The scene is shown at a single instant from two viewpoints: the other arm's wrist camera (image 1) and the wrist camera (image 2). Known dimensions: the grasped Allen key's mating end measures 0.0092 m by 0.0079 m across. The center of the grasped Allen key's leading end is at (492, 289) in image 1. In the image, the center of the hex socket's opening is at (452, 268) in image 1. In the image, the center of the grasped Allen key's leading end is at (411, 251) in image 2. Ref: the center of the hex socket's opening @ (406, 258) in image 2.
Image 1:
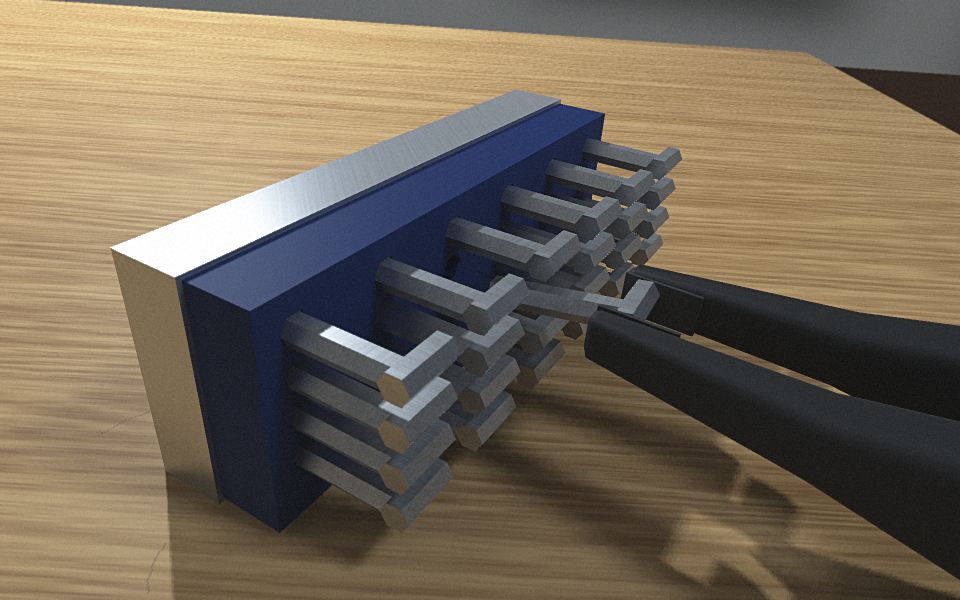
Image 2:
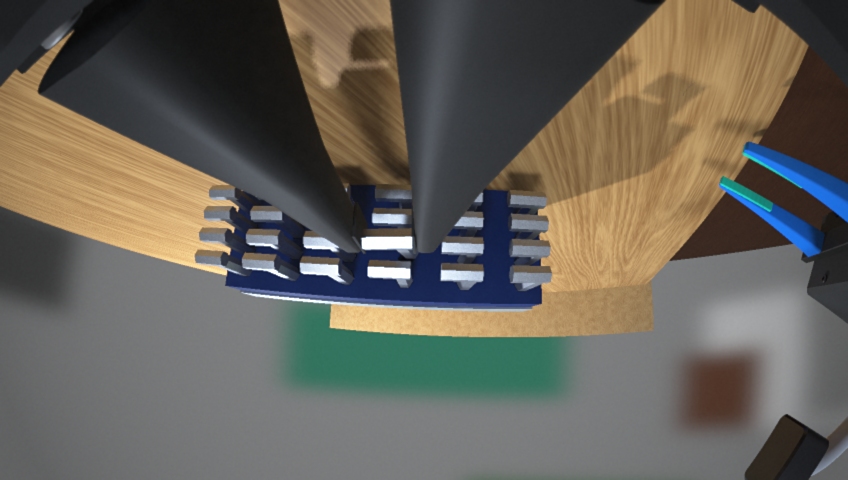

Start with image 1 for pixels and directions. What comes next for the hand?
Swing the grasped Allen key's back end 8° toward the bottom of the picture, pivoting on its tip. Turn it 2° clockwise, as seen from its back end. Move the grasped Allen key 2.0 mm toward the top of the picture and 3.1 mm to the far side. Then guide it straight in.
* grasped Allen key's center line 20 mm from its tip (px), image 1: (551, 301)
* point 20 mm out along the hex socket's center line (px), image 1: (505, 287)
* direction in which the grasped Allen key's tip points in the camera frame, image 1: [-0.88, -0.18, 0.45]
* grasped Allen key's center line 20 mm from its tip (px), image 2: (407, 246)
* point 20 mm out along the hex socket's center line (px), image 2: (404, 249)
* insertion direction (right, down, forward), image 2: [0.00, 0.27, 0.96]
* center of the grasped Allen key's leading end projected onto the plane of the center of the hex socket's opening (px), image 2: (412, 258)
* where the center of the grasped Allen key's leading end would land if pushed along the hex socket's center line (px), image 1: (446, 272)
